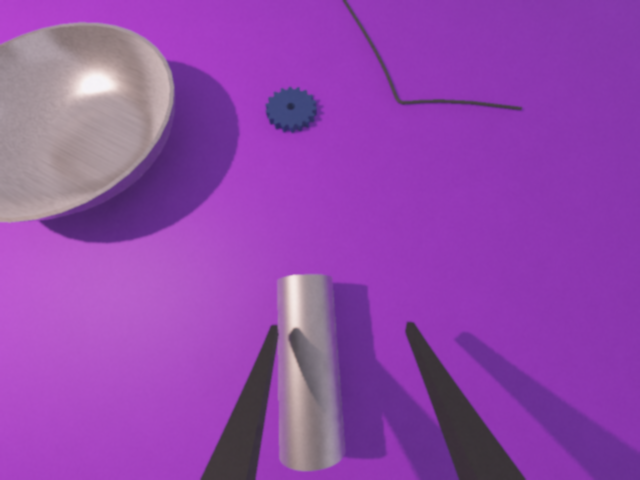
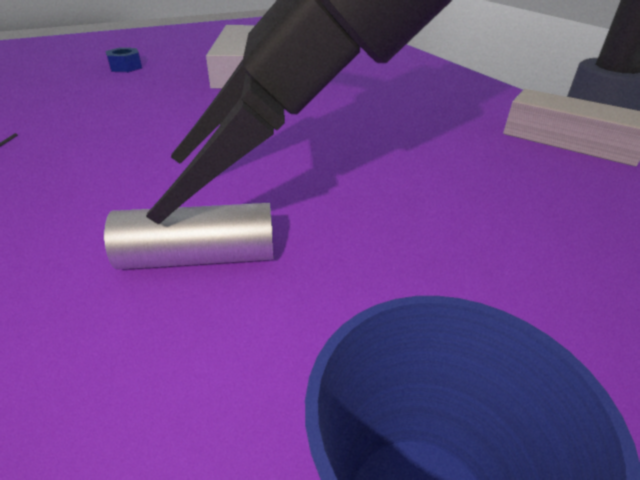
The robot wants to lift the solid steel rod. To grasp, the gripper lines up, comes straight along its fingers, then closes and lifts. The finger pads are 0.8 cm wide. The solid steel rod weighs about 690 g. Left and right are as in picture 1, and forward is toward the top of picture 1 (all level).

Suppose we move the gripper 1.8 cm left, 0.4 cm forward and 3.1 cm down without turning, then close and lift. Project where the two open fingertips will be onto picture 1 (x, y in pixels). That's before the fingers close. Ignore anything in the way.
(258, 321) and (360, 318)

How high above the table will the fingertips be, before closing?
0.9 cm

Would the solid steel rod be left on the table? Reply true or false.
false

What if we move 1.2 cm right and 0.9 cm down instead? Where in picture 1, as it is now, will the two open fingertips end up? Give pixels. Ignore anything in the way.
(302, 328) and (422, 325)
